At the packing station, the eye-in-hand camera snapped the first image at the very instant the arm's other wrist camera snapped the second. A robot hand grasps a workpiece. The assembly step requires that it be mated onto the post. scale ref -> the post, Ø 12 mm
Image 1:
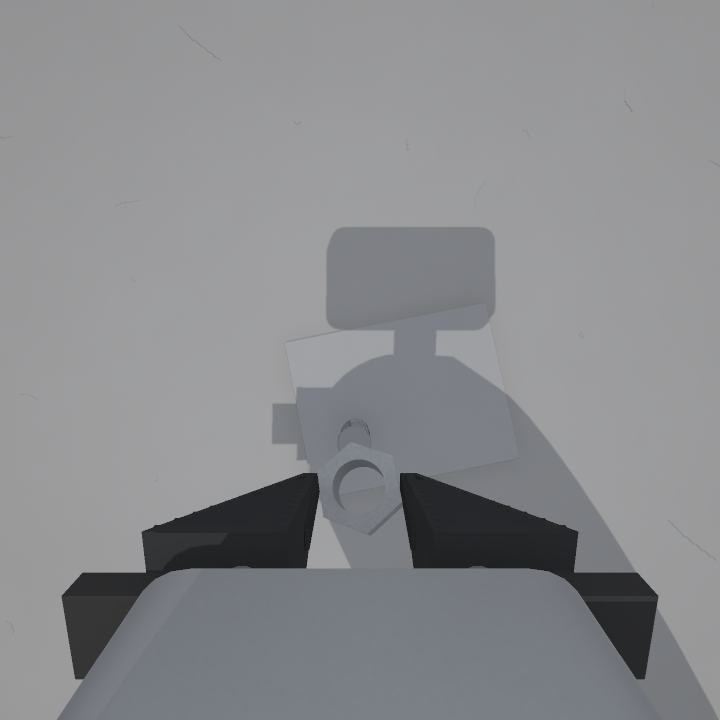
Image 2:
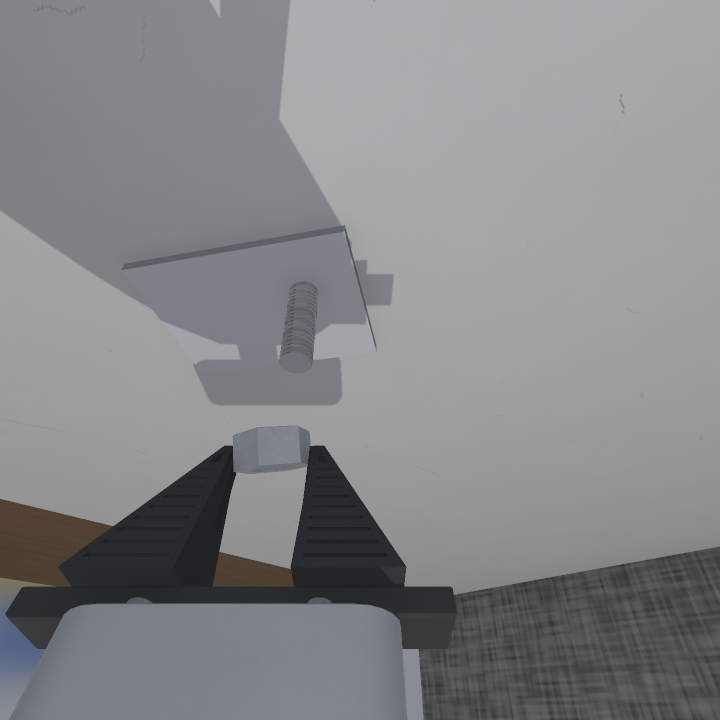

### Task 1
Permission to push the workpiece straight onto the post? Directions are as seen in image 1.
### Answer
Not yet. Swing the workpiece's rear end 7 degrees right and 20 degrees down in the image, pivoting on its leading end. Move the workpiece 2.8 mm left and 8.7 mm up in the image. Then push it straight on.
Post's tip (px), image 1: [354, 443]
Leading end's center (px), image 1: [363, 491]
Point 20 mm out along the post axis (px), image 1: [353, 451]
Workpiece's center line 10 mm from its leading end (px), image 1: [358, 486]
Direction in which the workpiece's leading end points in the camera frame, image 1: [0.12, 0.40, 0.91]
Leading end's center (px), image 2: [272, 432]
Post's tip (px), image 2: [295, 364]
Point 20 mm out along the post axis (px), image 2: [289, 412]
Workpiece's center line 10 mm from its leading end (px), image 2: [274, 467]
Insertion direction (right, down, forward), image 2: [0.00, -0.78, 0.63]
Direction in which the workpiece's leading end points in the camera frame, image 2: [-0.12, -0.94, 0.32]
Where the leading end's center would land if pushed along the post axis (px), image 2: [284, 348]
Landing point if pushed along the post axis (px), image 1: [362, 469]
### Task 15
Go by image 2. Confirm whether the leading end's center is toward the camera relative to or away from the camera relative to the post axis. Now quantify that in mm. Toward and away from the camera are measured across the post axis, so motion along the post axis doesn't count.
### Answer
Toward, 8.0 mm
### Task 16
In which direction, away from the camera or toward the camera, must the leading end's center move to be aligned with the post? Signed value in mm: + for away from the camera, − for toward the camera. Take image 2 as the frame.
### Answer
+8.0
